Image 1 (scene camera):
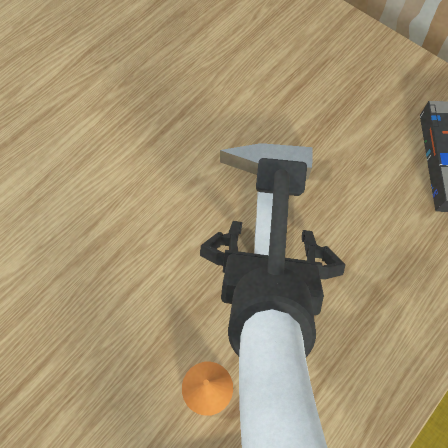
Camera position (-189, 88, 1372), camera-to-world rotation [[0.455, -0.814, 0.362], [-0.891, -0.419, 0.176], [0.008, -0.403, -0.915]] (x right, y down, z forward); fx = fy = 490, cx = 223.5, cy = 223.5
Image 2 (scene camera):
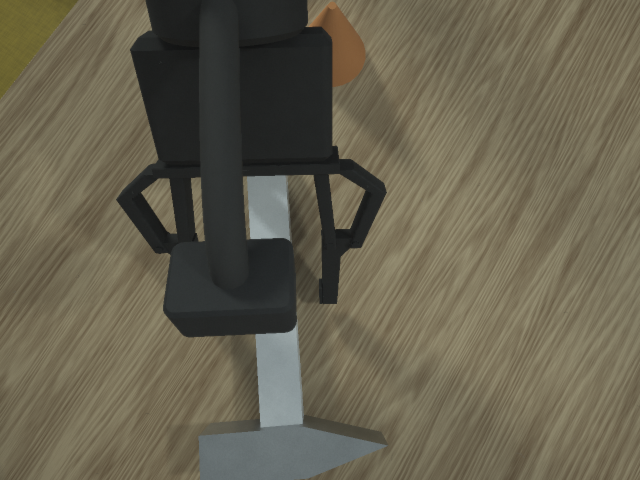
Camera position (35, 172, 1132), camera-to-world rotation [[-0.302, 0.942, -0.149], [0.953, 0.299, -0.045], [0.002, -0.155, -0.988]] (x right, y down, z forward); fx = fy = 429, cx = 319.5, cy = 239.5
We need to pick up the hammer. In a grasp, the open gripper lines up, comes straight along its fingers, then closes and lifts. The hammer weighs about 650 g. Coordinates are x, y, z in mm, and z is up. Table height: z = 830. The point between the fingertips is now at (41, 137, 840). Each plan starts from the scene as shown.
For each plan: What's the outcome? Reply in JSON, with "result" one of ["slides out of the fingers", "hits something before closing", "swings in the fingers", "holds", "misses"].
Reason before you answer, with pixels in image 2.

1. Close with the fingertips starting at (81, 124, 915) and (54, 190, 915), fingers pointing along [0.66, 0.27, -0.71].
Open fingertips: (195, 368) and (340, 356)
Their height above the table: 85 mm
Way in: clear.
Between the pads: nothing. They close 75 mm short of it.
Answer: {"result": "misses"}

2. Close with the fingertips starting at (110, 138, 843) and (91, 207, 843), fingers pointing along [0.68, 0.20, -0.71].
Open fingertips: (233, 404) and (343, 407)
Their height above the table: 13 mm
Way in: clear.
The fingers overlap it by 17 mm from their tips.
Width at the pads: 26 mm
Once gripped, the pads press on it head-on.
Weight: about 650 g
Center of mass: (277, 428)
The pads can hold that.
Answer: {"result": "holds"}

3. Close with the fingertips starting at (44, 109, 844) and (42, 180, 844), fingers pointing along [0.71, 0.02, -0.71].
Open fingertips: (223, 291) and (326, 320)
Their height above the table: 14 mm
Way in: clear.
The fingers overlap it by 16 mm from their tips.
Width at the pads: 32 mm
Once gripped, the pads press on it about 20° from head-on.
Weight: about 650 g
Center of mass: (277, 428)
That's more twist than the pads can resist.
Answer: {"result": "swings in the fingers"}
